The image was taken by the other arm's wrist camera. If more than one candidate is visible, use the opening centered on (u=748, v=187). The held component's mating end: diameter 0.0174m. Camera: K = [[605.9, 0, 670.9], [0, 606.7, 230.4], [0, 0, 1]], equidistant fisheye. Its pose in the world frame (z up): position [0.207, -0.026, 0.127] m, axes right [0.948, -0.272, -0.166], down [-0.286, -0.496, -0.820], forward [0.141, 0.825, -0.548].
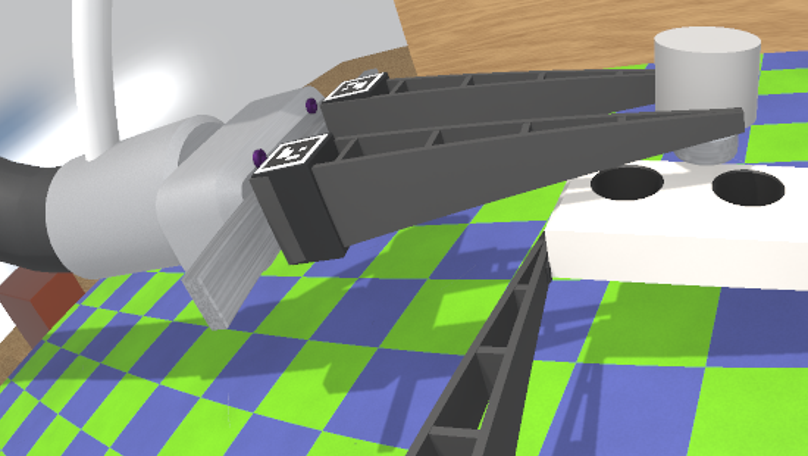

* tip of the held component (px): (704, 151)
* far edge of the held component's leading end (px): (706, 137)
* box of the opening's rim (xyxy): [713, 170, 783, 205]
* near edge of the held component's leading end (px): (703, 165)
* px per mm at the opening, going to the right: 4.0
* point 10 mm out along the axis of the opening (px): (751, 151)
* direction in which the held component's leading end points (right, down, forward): [0.00, 0.83, 0.56]

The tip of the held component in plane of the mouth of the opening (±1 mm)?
no
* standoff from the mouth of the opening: 2.8 mm
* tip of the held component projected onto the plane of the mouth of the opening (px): (704, 160)
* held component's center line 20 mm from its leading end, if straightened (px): (706, 80)

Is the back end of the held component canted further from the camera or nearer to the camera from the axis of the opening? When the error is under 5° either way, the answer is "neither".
neither

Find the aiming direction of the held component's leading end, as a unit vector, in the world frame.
[-0.16, 0.05, -0.99]

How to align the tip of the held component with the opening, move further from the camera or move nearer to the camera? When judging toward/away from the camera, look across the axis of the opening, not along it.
nearer

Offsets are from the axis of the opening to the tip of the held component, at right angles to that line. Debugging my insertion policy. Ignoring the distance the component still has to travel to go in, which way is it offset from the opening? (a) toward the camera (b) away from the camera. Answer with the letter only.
b

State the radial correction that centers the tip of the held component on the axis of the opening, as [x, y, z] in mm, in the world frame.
[5.8, -16.5, -1.8]

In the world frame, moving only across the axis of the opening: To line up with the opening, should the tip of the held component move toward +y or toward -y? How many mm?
-y, 16.5 mm

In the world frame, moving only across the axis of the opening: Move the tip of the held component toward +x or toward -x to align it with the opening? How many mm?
+x, 5.8 mm

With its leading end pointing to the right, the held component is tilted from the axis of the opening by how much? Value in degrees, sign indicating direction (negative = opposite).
0
